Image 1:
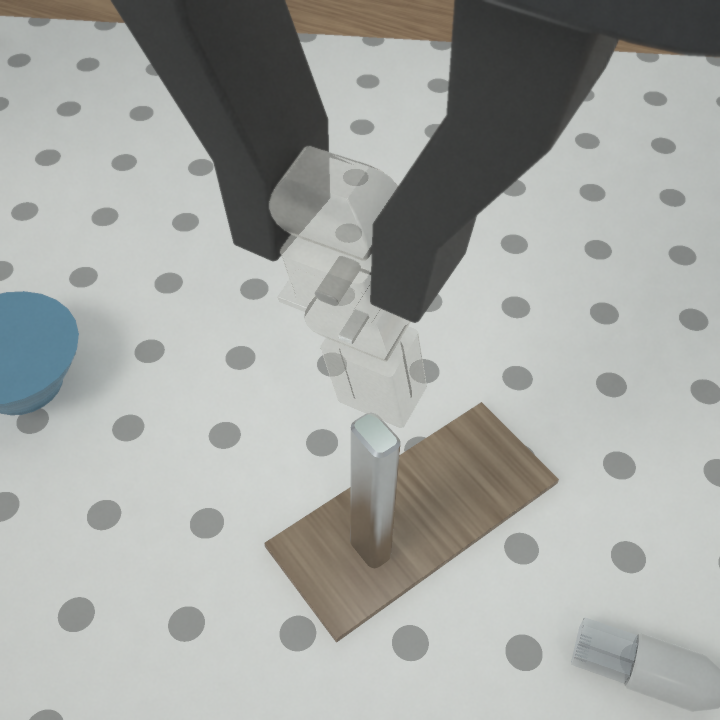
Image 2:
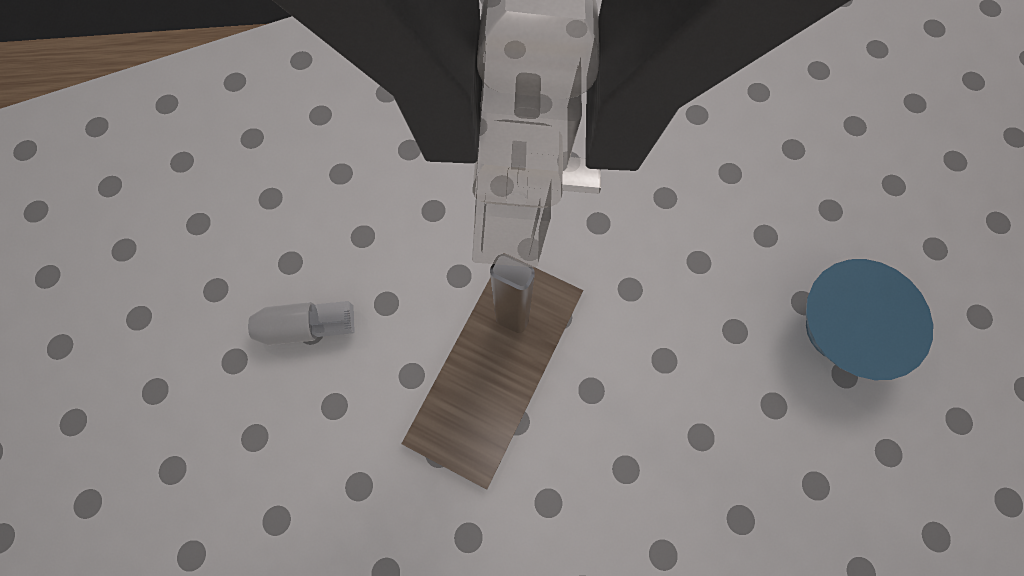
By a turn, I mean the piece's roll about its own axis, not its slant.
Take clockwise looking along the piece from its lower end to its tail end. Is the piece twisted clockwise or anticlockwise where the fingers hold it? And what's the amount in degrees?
0°
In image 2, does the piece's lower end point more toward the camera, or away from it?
Away
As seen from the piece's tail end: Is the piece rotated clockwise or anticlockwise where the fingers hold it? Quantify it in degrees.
0°
